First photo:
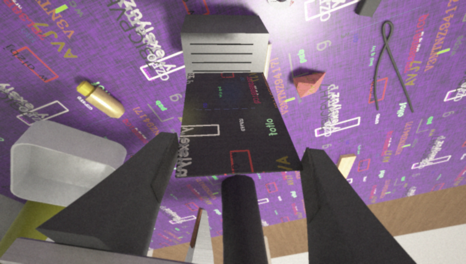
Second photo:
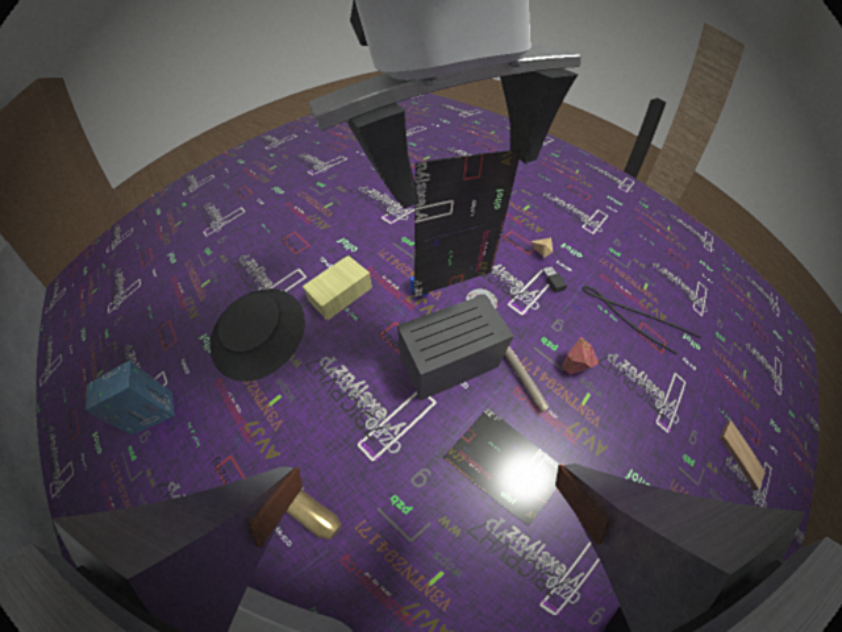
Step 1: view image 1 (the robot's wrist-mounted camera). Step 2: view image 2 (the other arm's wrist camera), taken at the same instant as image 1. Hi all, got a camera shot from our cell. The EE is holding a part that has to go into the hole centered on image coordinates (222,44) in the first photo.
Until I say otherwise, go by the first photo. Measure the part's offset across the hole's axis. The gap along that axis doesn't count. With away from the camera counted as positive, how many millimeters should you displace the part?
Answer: -4 mm
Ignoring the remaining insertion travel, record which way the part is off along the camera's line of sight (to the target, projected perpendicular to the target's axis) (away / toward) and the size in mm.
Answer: Away, 4 mm
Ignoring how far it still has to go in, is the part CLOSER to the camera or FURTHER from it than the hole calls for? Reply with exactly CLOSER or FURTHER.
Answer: FURTHER
